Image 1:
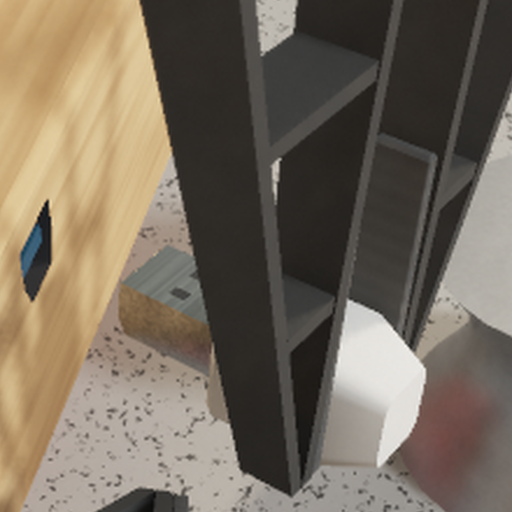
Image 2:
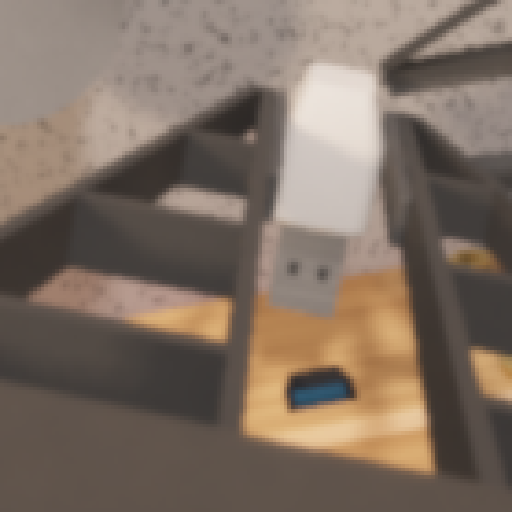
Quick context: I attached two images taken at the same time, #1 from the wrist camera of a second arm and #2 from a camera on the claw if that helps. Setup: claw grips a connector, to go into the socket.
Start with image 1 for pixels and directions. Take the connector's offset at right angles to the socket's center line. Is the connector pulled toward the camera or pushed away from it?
pushed
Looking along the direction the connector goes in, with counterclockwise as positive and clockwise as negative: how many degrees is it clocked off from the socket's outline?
-9°
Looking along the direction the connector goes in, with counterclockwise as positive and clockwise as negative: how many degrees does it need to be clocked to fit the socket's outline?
9°
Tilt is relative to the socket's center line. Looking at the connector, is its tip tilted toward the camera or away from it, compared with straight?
away
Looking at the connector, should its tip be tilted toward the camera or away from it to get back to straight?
toward
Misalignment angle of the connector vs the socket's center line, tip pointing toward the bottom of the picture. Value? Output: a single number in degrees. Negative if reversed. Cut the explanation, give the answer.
-15
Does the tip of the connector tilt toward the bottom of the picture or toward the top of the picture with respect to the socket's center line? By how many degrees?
15° up
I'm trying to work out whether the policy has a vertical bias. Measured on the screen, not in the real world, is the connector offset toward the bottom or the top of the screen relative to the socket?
Bottom
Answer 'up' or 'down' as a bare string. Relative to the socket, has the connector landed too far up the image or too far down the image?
down
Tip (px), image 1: (140, 291)
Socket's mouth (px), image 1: (38, 254)
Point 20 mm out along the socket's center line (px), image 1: (232, 285)
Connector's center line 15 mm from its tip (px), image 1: (268, 353)
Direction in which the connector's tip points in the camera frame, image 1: [-0.77, -0.40, 0.49]
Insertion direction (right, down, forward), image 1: [-0.94, -0.16, 0.31]
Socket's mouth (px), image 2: (318, 387)
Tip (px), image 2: (300, 299)
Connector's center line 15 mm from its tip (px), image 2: (321, 187)
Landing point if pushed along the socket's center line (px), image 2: (313, 373)
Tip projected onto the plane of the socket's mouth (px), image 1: (41, 275)
